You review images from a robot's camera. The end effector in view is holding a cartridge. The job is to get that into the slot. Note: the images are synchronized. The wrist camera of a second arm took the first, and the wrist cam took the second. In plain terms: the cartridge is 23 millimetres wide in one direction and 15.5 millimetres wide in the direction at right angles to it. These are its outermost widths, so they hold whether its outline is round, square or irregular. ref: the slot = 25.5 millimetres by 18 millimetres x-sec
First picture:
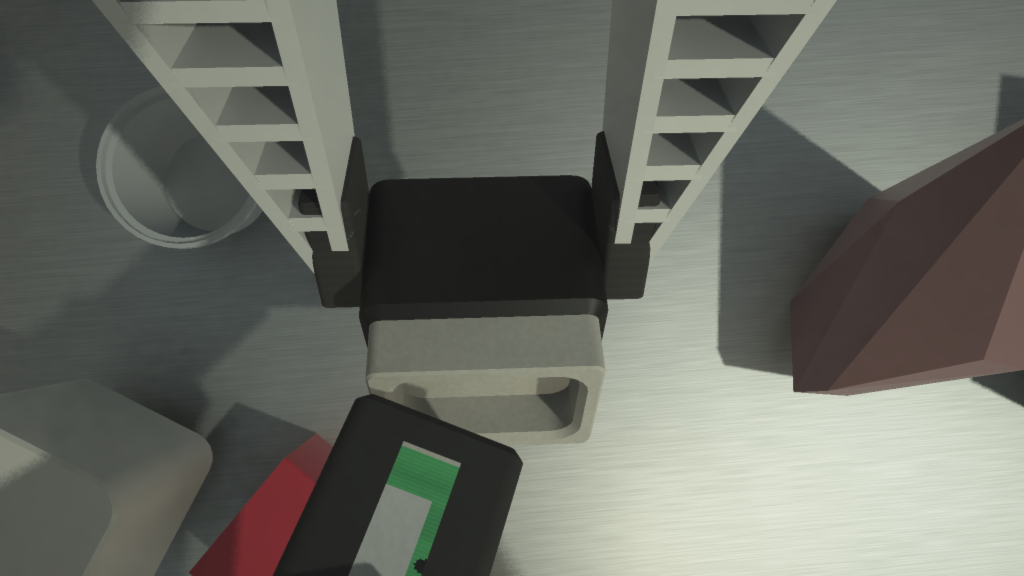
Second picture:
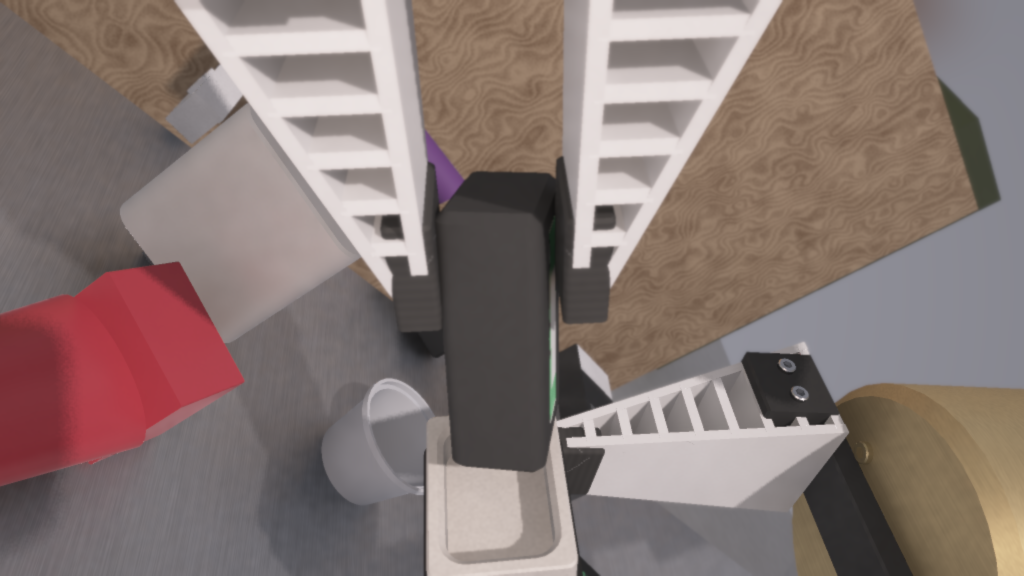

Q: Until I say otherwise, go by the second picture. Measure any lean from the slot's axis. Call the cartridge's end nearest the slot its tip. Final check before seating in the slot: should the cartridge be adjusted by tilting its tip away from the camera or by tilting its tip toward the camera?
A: It should be adjusted by tilting its tip 19° away from the camera.
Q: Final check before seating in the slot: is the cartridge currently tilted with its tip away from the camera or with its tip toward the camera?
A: It is tilted with its tip 19° toward the camera.
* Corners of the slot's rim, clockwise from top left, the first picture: (389, 386), (582, 379), (571, 436), (403, 442)
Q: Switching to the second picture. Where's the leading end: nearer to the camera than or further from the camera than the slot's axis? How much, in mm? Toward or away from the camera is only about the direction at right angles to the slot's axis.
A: Further, 7.1 mm
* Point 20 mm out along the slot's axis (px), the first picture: (491, 557)
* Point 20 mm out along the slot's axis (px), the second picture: (491, 413)
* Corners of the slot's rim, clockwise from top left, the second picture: (442, 428), (540, 420), (557, 549), (445, 560)
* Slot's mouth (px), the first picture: (487, 413)
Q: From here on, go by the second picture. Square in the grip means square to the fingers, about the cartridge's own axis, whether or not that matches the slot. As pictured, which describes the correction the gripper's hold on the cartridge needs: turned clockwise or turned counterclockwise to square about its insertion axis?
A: It needs to be turned counterclockwise.
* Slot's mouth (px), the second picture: (496, 484)
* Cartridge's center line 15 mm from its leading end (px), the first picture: (394, 546)
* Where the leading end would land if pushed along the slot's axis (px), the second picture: (509, 449)
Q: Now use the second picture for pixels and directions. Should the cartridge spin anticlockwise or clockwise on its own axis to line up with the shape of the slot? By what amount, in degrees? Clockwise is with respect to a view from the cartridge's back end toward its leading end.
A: Anticlockwise, 14°
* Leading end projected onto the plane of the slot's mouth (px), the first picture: (436, 406)
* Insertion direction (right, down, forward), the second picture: [0.02, 0.72, 0.69]
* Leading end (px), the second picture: (508, 432)
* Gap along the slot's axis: 4.9 mm
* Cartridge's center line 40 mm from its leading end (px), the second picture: (501, 214)
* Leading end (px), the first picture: (435, 439)
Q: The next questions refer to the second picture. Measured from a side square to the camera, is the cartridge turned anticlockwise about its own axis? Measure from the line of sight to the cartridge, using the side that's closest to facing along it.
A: No
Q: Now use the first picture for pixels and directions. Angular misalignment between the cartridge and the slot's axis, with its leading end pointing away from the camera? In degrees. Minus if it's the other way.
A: +1
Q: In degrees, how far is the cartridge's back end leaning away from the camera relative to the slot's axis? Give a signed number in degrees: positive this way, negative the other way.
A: -1
